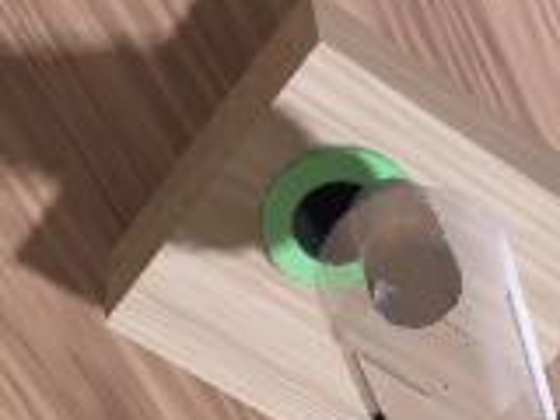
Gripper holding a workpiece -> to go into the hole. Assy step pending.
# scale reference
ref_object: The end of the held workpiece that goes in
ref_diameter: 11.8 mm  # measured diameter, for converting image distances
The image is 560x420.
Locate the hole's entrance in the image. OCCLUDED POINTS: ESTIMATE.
[339, 223]
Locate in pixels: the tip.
[389, 214]
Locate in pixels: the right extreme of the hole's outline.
[382, 214]
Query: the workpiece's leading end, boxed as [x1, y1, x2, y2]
[349, 177, 429, 251]
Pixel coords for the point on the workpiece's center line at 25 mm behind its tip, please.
[418, 293]
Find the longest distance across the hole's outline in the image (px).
87
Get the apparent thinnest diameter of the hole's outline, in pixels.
75
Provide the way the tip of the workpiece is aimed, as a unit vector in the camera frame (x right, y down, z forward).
[-0.04, -0.46, 0.89]
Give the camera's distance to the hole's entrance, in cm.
23.8 cm
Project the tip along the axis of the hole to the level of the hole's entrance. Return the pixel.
[382, 185]
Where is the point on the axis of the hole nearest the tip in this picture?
[344, 253]
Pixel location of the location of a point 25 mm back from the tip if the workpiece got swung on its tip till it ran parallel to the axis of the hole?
[410, 307]
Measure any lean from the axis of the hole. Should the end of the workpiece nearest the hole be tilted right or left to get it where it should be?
right
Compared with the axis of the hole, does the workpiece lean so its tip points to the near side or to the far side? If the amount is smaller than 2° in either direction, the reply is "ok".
far side
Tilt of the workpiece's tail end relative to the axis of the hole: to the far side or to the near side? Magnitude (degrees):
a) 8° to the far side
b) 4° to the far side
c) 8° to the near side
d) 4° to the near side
d
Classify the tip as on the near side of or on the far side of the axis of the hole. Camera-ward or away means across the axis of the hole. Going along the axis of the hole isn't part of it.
near side
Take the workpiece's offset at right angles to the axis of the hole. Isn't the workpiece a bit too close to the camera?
Yes
